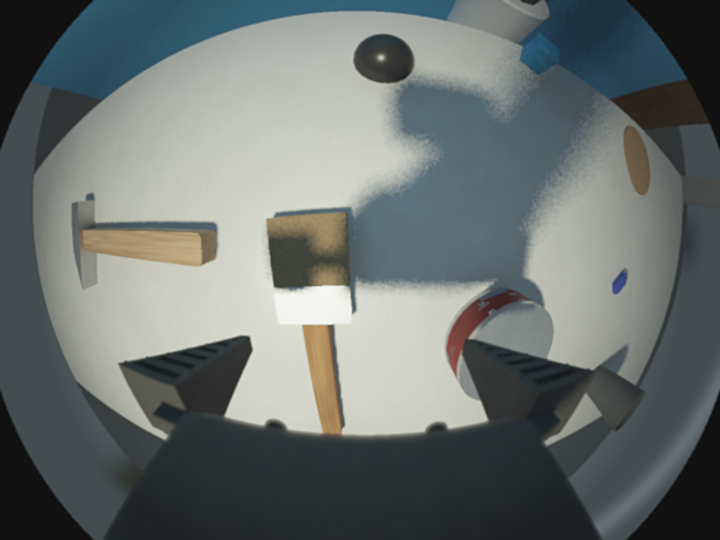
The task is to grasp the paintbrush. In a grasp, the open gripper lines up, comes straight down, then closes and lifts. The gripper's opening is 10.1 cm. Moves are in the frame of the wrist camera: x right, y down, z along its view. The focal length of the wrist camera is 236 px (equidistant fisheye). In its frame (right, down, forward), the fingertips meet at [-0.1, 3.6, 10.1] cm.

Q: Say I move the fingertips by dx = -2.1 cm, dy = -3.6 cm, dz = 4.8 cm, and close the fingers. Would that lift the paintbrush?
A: Yes

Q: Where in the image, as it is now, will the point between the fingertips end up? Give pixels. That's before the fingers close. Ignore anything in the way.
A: [324, 269]

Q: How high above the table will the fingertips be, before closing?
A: 0.7 cm

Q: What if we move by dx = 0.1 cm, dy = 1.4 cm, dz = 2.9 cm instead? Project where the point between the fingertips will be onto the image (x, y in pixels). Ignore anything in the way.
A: [359, 355]

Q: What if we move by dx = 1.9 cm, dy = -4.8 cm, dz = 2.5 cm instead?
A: [392, 248]
